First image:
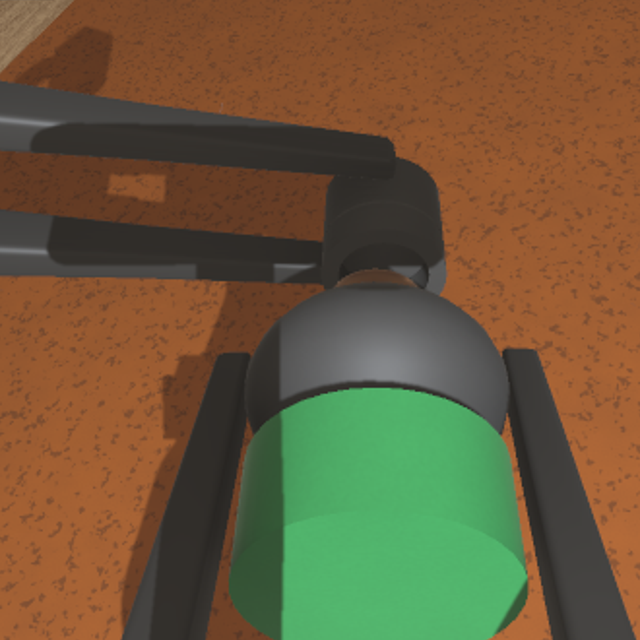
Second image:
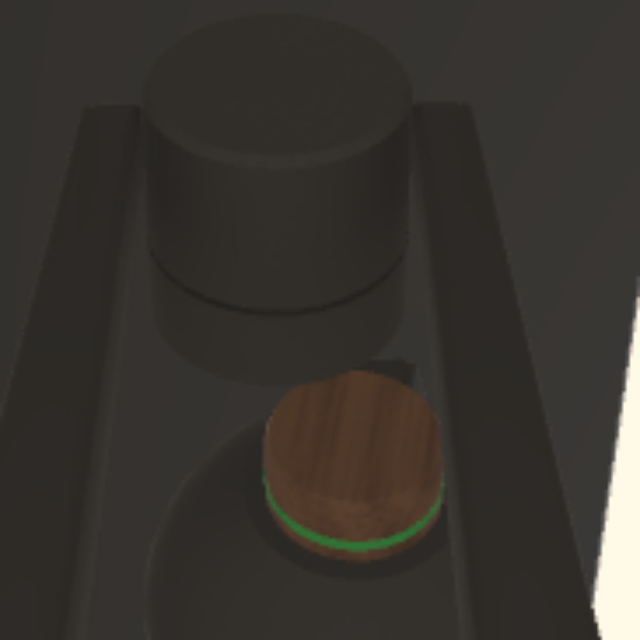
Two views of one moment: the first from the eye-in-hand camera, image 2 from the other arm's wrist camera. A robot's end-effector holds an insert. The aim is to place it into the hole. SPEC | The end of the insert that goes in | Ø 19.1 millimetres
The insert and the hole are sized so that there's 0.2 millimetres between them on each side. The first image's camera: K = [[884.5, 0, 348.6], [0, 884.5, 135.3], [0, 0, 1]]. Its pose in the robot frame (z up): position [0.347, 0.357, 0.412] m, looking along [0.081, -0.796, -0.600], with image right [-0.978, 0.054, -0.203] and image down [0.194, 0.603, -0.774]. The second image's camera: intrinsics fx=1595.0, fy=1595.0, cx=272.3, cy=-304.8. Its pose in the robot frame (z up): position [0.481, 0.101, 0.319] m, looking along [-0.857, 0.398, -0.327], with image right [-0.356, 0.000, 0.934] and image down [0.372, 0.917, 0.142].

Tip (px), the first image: [375, 302]
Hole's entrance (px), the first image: [383, 276]
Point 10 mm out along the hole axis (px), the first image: [384, 311]
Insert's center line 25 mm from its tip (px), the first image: [376, 410]
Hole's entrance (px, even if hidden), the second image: [277, 291]
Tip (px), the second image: [354, 432]
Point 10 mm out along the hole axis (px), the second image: [278, 368]
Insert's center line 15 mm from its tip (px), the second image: [352, 541]
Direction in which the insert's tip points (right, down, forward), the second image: [-0.01, -0.94, -0.33]
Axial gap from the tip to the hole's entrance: 15.5 mm
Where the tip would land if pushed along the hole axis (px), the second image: [356, 313]
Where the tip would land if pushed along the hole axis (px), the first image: [375, 247]

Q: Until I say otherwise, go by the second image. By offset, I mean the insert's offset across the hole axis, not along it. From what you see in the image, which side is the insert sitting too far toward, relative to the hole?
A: The right

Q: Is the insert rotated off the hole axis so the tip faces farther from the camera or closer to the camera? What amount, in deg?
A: 0 degrees

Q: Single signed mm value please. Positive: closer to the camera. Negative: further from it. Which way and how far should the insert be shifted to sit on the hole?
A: -3.0

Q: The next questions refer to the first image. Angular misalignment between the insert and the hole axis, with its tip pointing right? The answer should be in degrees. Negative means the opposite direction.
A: 0
